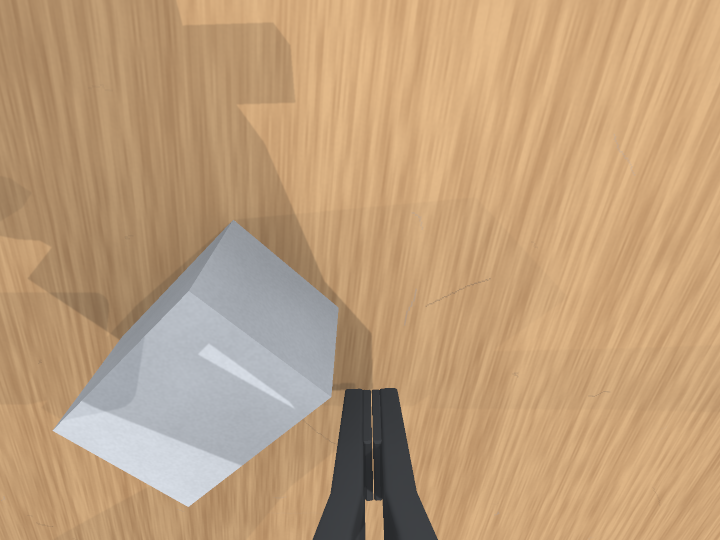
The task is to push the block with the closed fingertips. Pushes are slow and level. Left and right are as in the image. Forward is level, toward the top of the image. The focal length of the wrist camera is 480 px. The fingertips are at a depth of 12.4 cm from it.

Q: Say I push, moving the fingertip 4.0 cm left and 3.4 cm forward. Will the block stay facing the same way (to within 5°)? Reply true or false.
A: false
